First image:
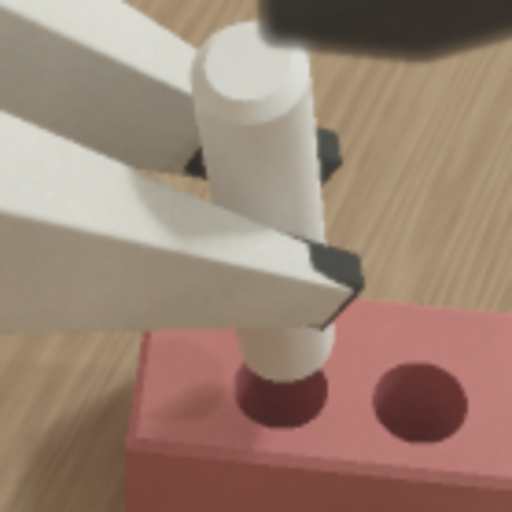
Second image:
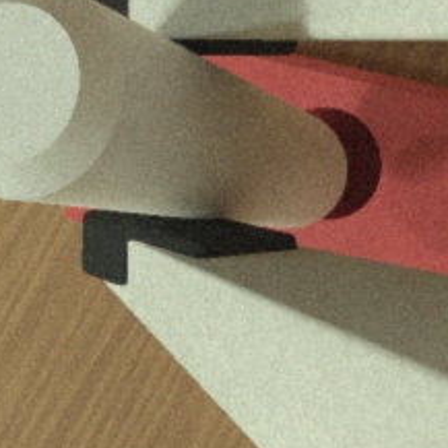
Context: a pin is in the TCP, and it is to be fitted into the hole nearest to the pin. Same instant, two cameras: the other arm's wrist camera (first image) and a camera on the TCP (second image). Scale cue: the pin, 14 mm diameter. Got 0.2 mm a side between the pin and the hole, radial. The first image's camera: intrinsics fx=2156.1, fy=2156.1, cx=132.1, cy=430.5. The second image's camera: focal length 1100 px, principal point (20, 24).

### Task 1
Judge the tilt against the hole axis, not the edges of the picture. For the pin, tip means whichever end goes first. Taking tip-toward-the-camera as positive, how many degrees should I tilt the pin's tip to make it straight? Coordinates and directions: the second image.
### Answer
8 degrees
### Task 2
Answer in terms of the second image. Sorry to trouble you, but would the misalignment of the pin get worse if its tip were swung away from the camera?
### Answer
Yes
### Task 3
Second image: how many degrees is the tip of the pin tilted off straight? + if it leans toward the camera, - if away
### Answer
-8°
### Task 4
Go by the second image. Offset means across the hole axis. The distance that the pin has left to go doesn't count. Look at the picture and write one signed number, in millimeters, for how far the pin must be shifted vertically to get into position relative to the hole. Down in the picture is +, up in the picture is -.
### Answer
-0.8 mm
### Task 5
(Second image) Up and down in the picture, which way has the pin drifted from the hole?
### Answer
Down
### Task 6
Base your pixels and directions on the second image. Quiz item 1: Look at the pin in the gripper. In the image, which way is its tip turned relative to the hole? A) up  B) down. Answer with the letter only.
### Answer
B
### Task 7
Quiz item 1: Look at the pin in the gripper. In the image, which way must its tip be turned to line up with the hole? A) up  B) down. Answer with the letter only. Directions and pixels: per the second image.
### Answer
A
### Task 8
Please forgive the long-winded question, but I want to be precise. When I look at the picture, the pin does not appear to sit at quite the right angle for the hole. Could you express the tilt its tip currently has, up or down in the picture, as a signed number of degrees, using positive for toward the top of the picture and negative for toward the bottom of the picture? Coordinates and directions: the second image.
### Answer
-4°
